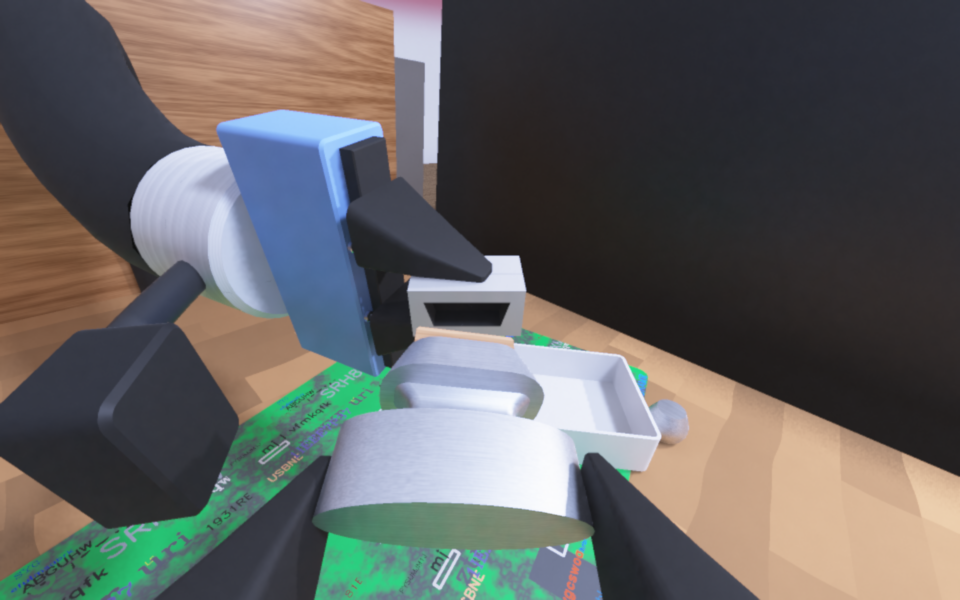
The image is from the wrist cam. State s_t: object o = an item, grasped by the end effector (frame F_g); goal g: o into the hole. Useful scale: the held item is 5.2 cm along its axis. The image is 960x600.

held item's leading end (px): (463, 343)
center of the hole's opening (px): (467, 314)
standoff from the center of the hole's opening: 18.5 mm
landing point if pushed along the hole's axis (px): (464, 306)
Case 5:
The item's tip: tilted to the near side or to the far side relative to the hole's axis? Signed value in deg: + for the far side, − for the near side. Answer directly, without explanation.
-2
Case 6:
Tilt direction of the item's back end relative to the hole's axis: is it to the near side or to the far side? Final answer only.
far side
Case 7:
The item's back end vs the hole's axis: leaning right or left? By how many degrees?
0 degrees
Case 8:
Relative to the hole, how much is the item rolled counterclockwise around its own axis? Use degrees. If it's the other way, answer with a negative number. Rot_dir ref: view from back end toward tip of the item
-10
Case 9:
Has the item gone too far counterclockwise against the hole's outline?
No
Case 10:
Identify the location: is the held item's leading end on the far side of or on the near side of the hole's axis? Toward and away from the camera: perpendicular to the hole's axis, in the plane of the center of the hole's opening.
near side
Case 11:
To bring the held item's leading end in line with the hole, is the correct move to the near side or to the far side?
far side
